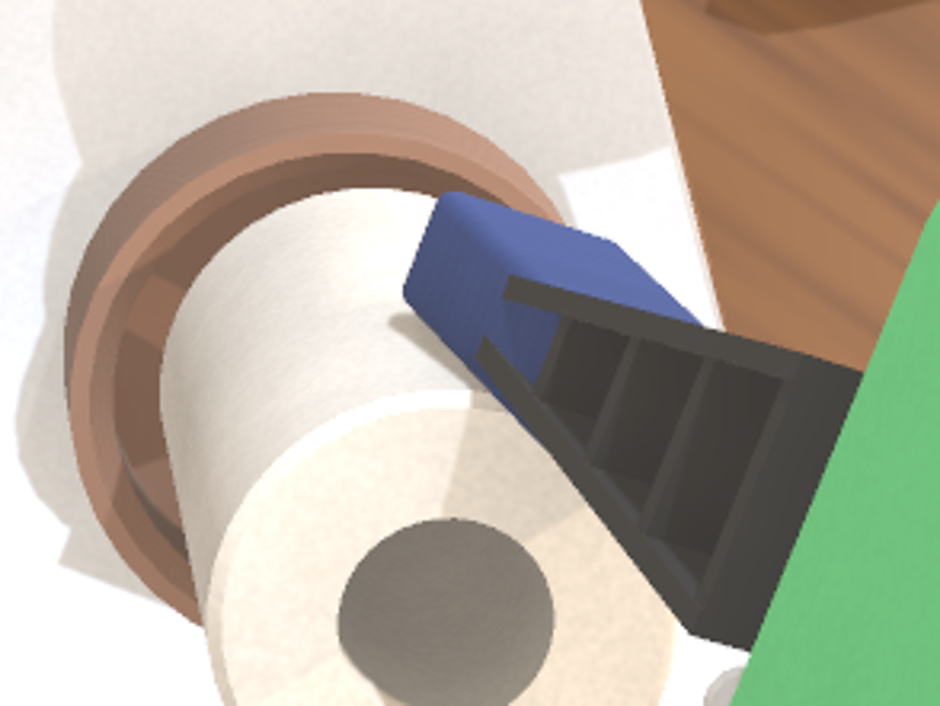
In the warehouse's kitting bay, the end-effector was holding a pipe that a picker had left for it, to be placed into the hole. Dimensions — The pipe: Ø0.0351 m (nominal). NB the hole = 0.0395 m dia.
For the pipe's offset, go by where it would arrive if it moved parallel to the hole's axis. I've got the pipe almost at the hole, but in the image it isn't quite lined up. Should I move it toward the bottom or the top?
bottom
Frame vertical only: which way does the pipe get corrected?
Toward the bottom
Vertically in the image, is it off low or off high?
High
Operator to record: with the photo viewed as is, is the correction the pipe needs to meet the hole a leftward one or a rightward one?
Leftward
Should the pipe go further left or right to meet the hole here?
left
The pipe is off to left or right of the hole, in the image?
Right
